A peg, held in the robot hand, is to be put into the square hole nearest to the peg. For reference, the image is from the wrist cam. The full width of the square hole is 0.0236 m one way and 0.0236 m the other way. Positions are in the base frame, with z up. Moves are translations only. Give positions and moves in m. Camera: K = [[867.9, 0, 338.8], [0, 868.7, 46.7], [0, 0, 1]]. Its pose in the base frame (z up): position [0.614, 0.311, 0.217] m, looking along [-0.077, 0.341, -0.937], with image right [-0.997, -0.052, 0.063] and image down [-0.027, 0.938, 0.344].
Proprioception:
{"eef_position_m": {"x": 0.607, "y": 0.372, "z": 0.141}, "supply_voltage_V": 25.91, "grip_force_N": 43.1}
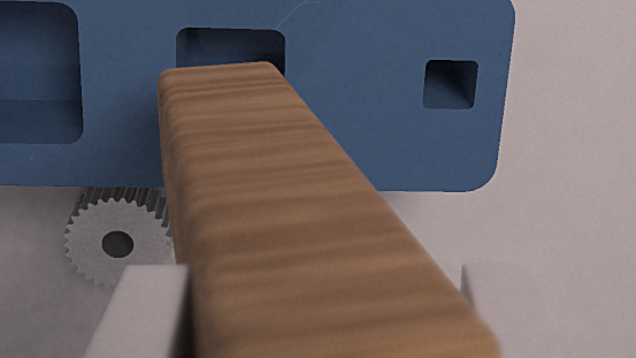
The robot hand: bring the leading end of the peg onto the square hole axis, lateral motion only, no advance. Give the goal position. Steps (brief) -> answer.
Now at {"x": 0.607, "y": 0.372, "z": 0.141}
Move by {"x": -0.001, "y": 0.000, "z": 0.000}
x: 0.607 - 0.001 = 0.606
y: 0.372 + 0.000 = 0.372
z: 0.141 + 0.000 = 0.141
Answer: {"x": 0.606, "y": 0.372, "z": 0.141}
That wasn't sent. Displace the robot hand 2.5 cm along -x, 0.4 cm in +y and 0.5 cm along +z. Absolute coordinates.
{"x": 0.582, "y": 0.376, "z": 0.146}
